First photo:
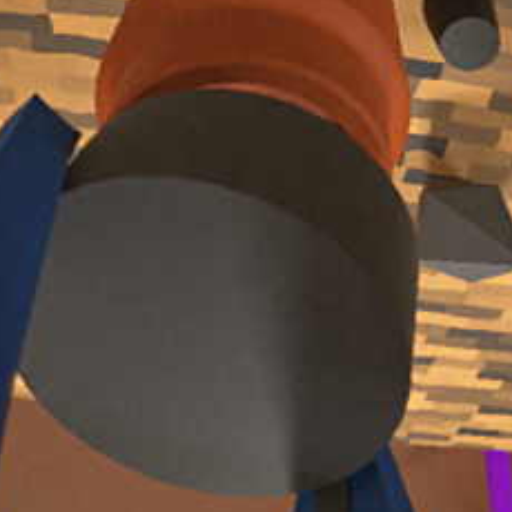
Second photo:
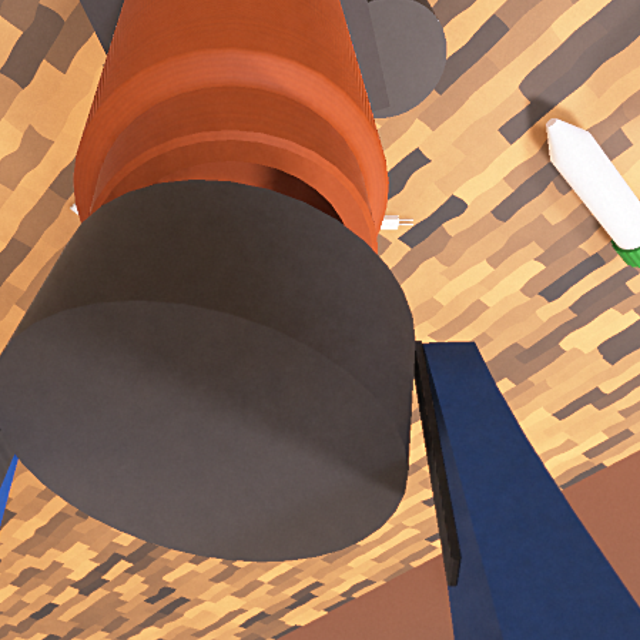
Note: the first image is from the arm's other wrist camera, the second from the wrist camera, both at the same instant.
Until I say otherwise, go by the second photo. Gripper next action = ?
Swing the gripped cap's tail end 12 deg right and 2 deg towards the camera, pivoting on its leading end. Then push it straight on.
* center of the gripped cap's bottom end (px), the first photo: (233, 258)
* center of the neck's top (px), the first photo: (242, 187)
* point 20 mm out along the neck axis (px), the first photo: (229, 291)
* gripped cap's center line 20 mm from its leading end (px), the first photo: (191, 363)
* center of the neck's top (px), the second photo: (232, 268)
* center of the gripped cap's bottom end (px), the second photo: (232, 334)
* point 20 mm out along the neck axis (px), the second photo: (231, 364)
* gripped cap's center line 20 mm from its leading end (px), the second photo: (196, 453)
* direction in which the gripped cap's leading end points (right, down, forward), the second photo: [0.17, -0.72, 0.68]
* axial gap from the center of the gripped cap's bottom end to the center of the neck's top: 14.0 mm
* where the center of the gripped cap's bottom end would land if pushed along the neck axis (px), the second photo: (233, 269)
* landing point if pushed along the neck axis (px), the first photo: (241, 188)
